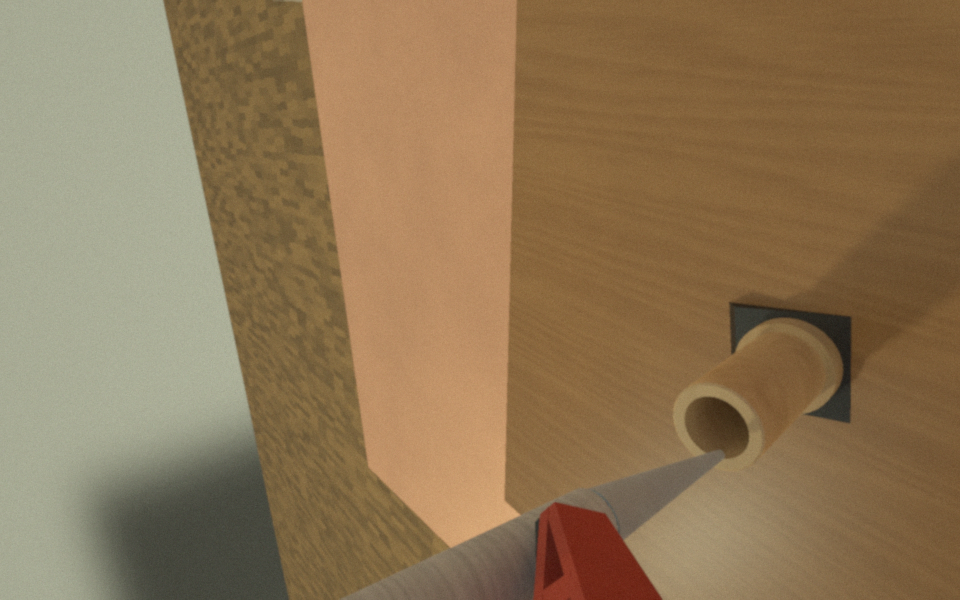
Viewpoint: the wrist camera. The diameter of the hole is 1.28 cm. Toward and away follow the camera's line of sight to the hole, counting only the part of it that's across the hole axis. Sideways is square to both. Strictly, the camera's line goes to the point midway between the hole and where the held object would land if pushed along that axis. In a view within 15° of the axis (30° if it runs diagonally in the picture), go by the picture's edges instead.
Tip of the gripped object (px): [720, 454]
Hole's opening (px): [715, 427]
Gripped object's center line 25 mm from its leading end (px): [632, 500]
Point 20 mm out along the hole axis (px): [662, 473]
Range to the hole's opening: 12.4 cm
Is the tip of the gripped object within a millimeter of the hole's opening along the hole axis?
No
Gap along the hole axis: 4.2 mm
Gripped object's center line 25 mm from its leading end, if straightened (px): [649, 521]
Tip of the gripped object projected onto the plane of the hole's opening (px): [730, 445]
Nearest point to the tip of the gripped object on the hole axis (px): [705, 436]
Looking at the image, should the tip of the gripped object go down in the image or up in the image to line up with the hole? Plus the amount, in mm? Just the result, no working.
4.0 mm up
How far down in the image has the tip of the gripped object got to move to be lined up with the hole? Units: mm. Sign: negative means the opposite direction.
-4.0
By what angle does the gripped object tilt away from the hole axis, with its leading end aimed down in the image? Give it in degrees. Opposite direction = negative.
+9
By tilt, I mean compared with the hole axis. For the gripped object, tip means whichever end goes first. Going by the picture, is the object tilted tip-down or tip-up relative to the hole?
tip-down
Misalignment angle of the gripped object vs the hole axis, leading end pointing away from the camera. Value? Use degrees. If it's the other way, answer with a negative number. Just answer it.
-1
